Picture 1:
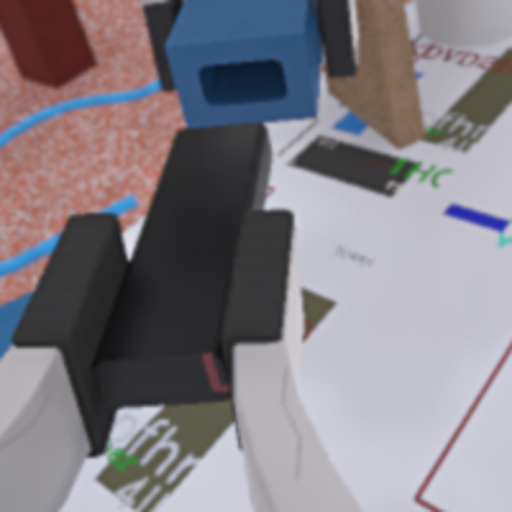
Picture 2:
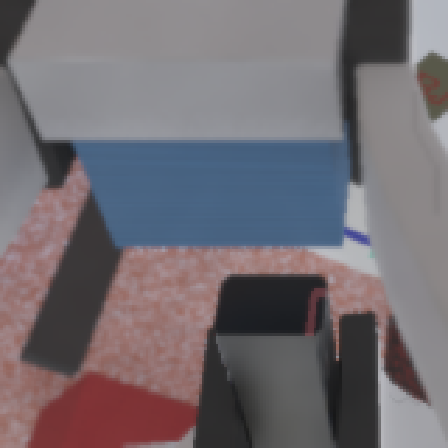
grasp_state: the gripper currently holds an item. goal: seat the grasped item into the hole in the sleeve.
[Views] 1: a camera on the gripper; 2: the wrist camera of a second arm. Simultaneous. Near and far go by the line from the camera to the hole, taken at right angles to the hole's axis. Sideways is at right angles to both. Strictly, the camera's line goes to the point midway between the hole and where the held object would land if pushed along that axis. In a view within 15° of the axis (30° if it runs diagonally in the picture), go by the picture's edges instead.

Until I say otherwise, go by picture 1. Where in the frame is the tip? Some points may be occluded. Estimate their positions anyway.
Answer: [224, 144]

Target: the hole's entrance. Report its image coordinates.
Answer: [243, 83]

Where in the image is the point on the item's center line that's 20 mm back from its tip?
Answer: [201, 234]

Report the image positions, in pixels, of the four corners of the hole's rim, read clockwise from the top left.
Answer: [196, 66], [281, 58], [289, 99], [206, 107]

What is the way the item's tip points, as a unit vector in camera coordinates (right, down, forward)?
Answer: [0.00, -0.51, 0.86]

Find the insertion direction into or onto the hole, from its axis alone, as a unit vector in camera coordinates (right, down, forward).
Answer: [0.00, -0.51, 0.86]

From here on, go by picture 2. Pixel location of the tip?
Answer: [271, 303]

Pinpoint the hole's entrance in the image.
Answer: [245, 169]

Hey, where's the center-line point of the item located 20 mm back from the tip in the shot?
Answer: [285, 368]

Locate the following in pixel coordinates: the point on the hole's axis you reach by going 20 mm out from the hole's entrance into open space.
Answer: [264, 254]

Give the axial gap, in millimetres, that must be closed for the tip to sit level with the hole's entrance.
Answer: 24.9 mm

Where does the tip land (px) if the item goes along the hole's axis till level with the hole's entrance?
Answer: [247, 202]

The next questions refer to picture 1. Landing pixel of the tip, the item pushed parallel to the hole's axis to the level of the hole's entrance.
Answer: [244, 64]

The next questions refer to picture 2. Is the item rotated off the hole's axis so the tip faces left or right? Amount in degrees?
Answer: 0.3° right

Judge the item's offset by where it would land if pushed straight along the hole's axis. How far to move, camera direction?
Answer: 4.0 mm away from the camera.

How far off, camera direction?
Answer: 4.0 mm too close to the camera.

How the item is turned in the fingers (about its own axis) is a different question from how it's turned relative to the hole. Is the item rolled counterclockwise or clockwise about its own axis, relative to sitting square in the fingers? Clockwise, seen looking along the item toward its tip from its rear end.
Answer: counterclockwise

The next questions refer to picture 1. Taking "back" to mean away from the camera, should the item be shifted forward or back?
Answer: back

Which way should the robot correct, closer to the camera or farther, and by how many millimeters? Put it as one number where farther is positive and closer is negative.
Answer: +4.0 mm
